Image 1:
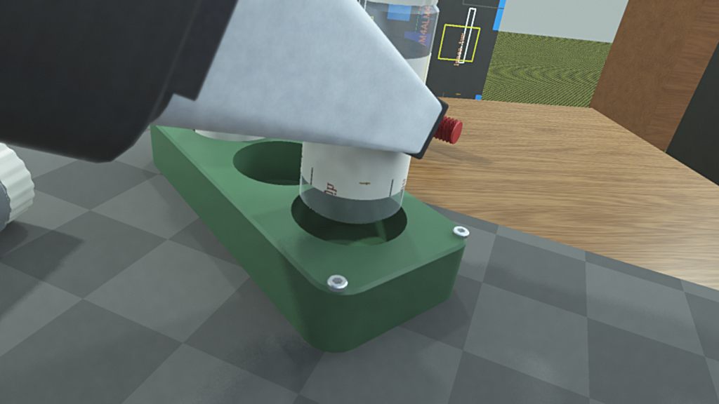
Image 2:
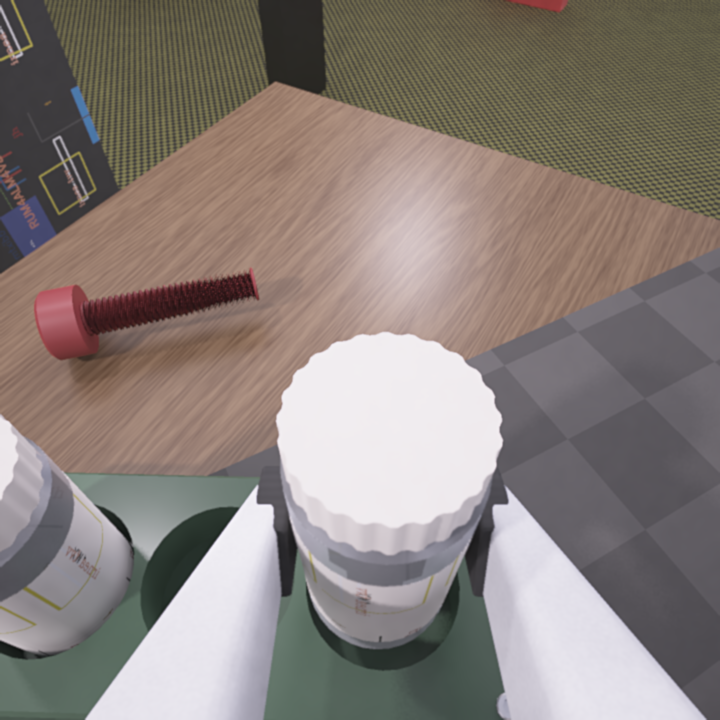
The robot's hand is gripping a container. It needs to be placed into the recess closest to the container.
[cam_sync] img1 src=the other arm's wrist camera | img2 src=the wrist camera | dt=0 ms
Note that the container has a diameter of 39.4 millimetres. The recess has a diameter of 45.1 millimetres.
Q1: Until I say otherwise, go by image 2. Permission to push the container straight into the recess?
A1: Yes. It's lined up and straight, so guide it straight in.
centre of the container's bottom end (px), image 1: (350, 198)
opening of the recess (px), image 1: (349, 212)
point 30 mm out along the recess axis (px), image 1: (359, 140)
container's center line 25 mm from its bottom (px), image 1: (358, 138)
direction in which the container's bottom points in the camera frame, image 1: [-0.12, 0.86, 0.50]
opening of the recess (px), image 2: (382, 583)
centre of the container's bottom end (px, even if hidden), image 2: (376, 574)
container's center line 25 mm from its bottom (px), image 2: (379, 544)
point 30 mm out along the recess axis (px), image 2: (386, 549)
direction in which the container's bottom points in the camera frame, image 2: [0.00, 0.61, 0.79]
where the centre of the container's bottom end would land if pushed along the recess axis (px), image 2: (376, 579)
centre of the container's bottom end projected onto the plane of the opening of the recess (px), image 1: (349, 209)
